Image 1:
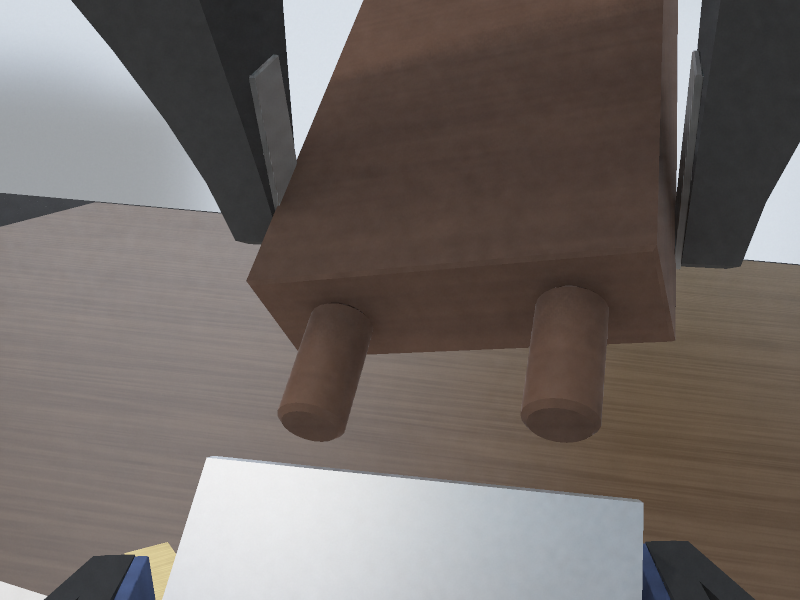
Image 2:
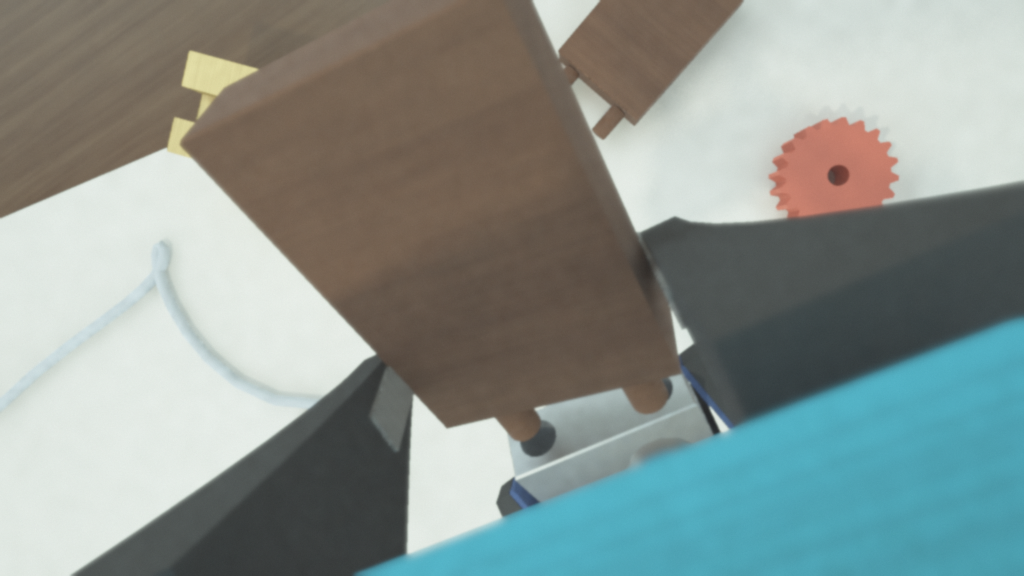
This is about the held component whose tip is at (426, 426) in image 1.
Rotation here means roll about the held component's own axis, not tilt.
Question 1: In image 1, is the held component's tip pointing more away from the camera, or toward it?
Toward
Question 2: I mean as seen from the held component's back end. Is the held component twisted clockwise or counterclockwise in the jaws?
Clockwise
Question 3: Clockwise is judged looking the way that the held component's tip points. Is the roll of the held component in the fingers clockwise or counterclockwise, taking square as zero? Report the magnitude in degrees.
11.8° clockwise
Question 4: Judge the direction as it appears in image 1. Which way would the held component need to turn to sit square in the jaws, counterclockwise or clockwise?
Clockwise
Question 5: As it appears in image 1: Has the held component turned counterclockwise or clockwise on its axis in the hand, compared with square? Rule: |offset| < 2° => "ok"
Counterclockwise
